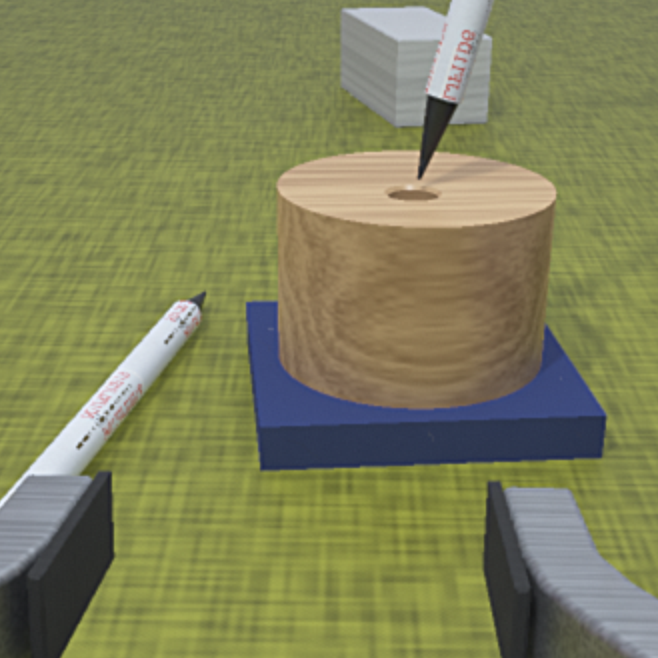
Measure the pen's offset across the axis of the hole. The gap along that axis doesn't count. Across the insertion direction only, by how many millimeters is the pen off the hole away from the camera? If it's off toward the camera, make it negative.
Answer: +3 mm

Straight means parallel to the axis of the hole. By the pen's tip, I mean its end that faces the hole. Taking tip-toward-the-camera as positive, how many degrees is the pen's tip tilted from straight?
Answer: 6.6 degrees

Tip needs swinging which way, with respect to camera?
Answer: Away from the camera.

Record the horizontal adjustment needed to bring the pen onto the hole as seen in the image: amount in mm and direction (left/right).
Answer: 1 mm left

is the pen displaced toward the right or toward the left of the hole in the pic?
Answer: toward the right

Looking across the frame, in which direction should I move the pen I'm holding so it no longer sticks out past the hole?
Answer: To the left.

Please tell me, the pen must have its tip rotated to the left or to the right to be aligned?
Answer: To the right.

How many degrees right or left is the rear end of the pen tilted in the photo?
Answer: 14.7° right.

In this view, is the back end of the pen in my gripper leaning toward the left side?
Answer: No
